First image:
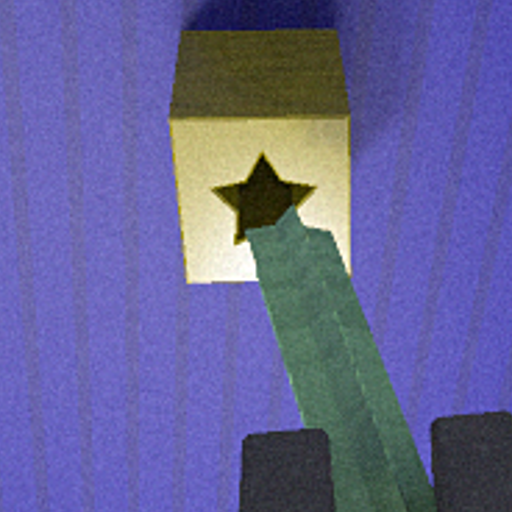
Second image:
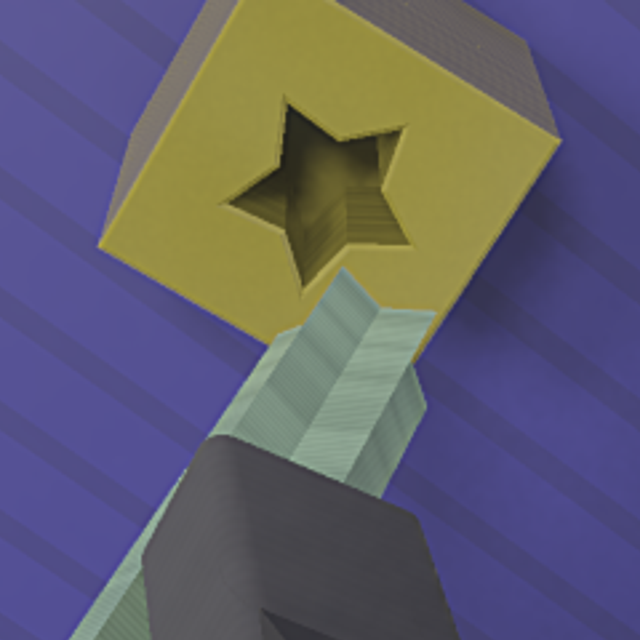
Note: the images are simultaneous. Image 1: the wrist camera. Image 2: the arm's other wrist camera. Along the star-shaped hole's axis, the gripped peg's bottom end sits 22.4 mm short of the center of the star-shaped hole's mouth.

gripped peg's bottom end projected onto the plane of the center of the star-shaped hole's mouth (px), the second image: (359, 259)
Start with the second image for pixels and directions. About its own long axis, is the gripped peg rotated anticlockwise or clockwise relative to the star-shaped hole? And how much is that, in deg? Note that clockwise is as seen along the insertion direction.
clockwise, 9°
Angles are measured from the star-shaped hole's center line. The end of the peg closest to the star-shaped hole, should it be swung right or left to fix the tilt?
It should be swung left.
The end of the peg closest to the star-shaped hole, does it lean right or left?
It leans right.
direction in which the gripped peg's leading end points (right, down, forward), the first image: [-0.28, -0.75, 0.60]
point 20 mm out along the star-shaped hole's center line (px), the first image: (266, 266)
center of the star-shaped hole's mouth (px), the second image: (326, 196)
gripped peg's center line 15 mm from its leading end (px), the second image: (312, 432)
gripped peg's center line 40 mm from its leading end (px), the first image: (358, 447)
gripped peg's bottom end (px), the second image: (362, 348)
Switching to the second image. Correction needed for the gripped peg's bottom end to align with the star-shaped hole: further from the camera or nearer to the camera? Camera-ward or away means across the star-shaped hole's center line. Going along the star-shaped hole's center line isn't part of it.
nearer
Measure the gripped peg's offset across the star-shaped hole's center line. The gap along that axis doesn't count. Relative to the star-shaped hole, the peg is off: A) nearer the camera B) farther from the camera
B
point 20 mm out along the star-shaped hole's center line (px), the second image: (326, 269)
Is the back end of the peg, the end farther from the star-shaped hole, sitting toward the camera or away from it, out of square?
Away from it
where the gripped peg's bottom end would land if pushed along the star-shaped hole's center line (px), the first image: (283, 173)
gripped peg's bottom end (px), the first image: (286, 242)
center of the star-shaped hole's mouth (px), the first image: (265, 203)
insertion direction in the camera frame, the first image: [-0.10, -0.64, 0.76]
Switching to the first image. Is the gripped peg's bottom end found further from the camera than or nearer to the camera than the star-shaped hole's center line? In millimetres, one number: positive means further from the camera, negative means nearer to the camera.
-5.2
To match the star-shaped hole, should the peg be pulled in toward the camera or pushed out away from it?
Pushed out
